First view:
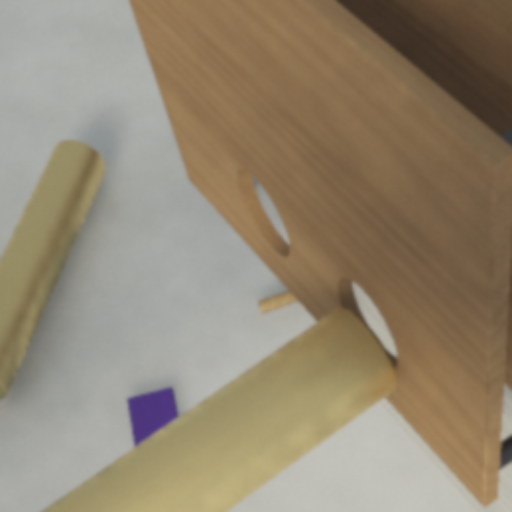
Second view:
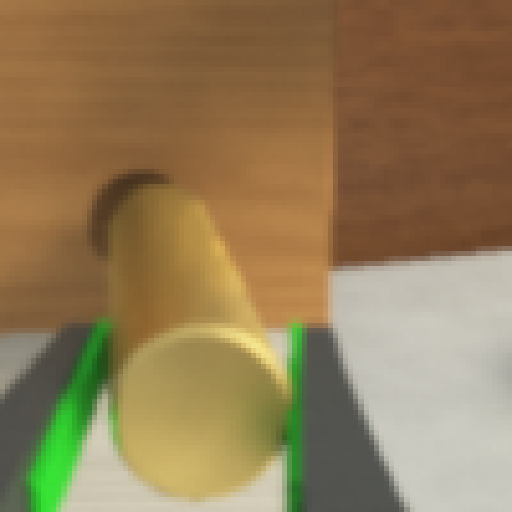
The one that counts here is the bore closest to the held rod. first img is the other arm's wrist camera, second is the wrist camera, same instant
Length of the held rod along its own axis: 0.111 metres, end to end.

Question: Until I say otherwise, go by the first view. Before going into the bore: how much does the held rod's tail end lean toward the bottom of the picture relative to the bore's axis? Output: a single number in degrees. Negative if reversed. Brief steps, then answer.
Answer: Tip at x=368, y=347
50 mm back along its center line: x=167, y=490
If it were straight, that would be at x=157, y=476
The difference has a component of 16.6 px toward the bottom of the picture
At about 5.22 px/mm, that's 16.6 / 5.22 = 3.2 mm
Its tail end leans asin(3.2 / 50) = 4° that way, so its tip points toward the top of the picture
=> +4
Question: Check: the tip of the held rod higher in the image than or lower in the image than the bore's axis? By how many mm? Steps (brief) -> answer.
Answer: Tip at x=368, y=347, bore at x=367, y=324
Gap along the axis ≈ 2.6 mm
Pushed straight in, it lands at x=378, y=341
Its miss has a component of 20.5 px toward the bottom of the picture
Scale that way ≈ 4.86 px/mm
Offset = 20.5 / 4.86 = 4.2 mm
=> lower, 4.2 mm
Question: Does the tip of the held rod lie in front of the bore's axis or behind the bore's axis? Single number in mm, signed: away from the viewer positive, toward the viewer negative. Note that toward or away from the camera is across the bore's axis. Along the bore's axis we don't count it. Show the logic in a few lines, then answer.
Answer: Tip at x=368, y=347, bore at x=367, y=324
Gap along the axis ≈ 2.6 mm
Pushed straight in, it lands at x=378, y=341
Its miss has a component of 1.6 px toward the viewer
Scale that way ≈ 1.47 px/mm
Offset = 1.6 / 1.47 = 1.1 mm
=> -1.1
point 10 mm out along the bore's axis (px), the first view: x=327, y=348
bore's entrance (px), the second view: x=140, y=223
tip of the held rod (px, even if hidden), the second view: x=160, y=232
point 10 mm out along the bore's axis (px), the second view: x=139, y=230
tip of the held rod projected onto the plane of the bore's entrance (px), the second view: x=160, y=230
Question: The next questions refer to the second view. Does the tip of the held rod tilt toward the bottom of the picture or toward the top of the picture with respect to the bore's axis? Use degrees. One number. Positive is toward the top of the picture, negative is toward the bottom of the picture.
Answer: +2
